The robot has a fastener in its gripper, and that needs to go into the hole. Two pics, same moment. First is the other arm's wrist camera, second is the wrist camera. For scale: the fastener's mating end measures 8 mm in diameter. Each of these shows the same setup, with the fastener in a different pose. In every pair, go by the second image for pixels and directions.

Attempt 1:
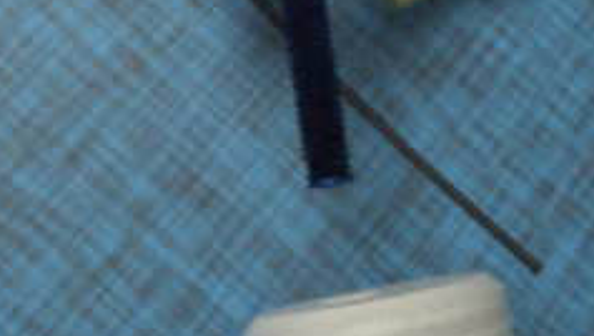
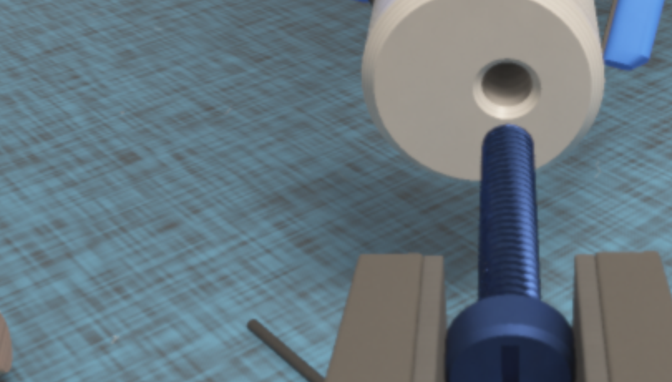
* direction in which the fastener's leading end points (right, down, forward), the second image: [0.00, -0.63, 0.78]

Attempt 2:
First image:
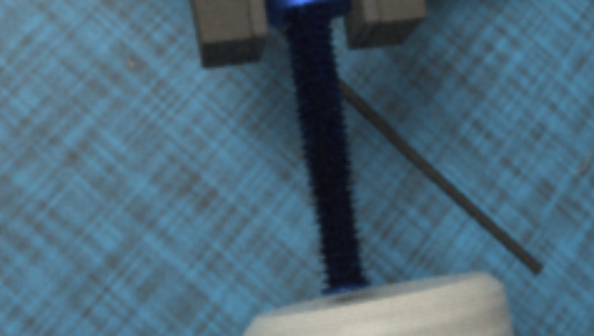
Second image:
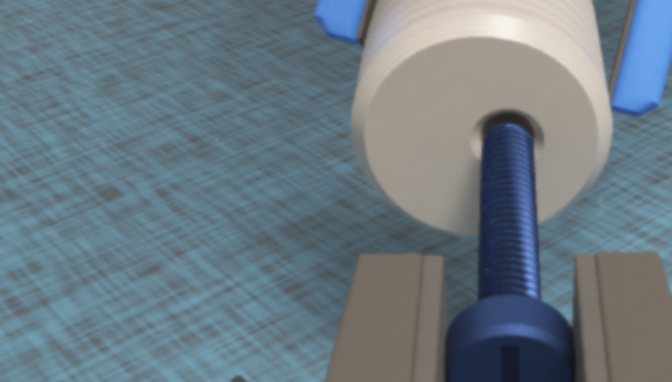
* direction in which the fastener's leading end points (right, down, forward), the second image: [0.00, -0.63, 0.78]

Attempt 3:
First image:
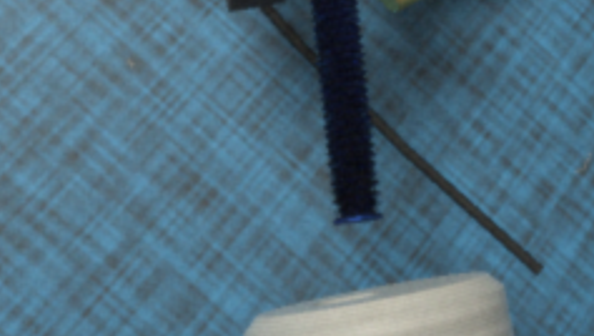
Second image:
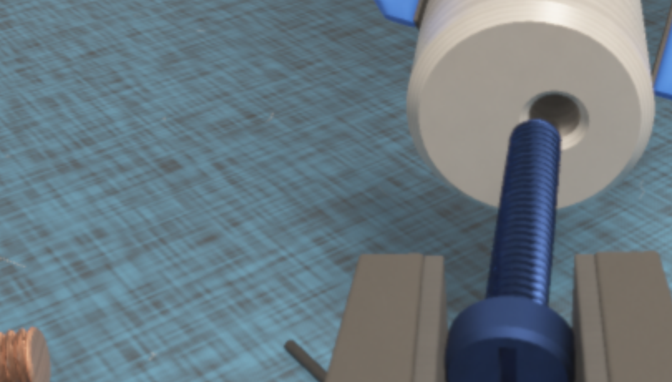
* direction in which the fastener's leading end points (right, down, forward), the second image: [0.09, -0.64, 0.76]
